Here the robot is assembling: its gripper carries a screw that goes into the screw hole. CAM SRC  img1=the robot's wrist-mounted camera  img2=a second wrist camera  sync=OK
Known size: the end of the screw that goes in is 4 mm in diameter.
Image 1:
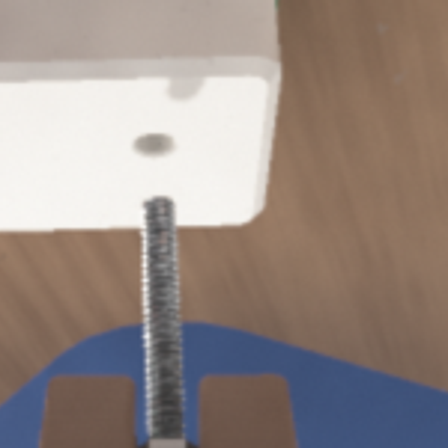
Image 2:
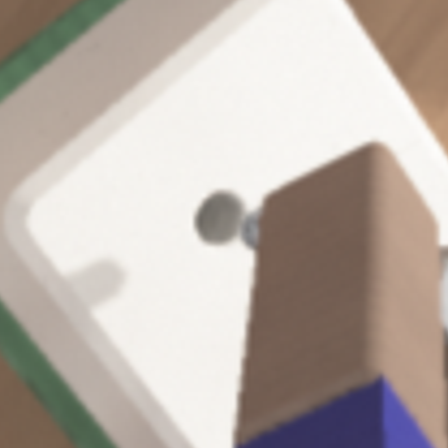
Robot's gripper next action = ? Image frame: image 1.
It's lined up and straight, so push it straight in.
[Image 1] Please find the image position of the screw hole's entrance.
[154, 145]
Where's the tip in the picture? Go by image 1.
[158, 202]
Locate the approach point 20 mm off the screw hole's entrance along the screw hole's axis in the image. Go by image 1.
[159, 299]
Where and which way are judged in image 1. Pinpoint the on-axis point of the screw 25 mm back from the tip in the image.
[165, 405]
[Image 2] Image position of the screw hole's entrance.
[220, 220]
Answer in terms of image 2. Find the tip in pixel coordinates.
[259, 229]
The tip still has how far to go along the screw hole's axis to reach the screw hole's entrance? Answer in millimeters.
8 mm
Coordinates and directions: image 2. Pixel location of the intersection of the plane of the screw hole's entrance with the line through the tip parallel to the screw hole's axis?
[220, 216]
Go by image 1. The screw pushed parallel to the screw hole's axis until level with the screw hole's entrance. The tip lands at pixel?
[156, 146]
